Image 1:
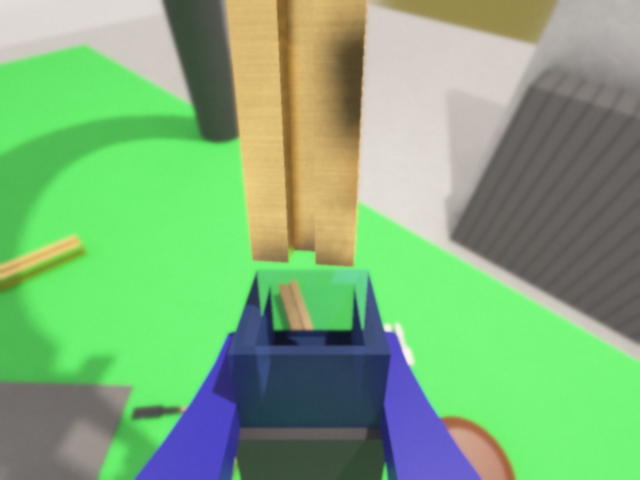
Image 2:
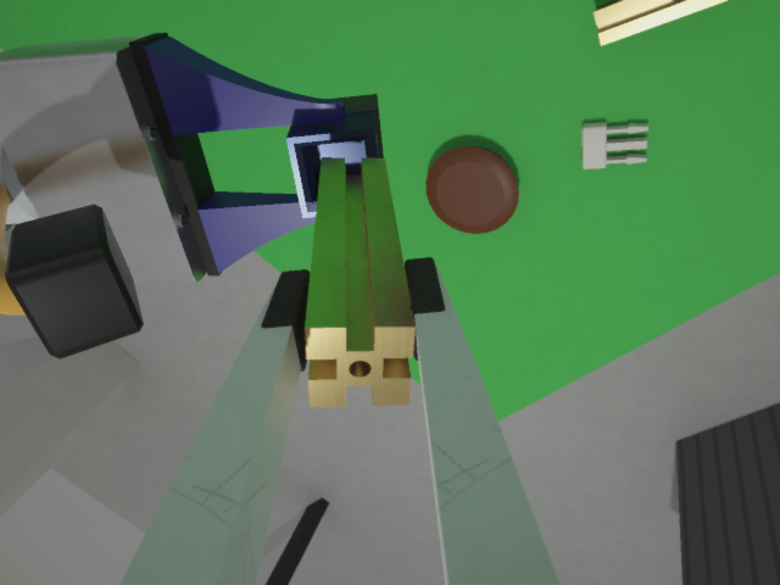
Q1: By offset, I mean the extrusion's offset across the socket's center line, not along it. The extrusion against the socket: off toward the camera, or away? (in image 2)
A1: toward the camera
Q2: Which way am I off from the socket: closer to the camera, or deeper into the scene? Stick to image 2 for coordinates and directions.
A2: Closer to the camera.
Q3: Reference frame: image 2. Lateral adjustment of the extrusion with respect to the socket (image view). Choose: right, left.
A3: Left
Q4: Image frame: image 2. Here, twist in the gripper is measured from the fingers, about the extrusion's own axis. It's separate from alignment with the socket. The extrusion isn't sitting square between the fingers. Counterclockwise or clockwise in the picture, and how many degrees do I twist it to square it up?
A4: Counterclockwise, 8°
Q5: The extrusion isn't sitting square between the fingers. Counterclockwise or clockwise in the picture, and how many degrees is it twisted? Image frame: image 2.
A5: Clockwise, 8°
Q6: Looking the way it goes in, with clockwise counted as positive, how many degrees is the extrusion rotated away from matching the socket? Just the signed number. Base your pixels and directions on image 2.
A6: +8
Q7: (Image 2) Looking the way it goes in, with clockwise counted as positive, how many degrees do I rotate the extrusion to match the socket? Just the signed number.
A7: -8
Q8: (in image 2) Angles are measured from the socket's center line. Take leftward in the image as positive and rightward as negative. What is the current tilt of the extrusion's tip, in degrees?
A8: 2°
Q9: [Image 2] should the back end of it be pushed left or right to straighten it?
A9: left
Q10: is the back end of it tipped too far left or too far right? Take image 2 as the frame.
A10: right
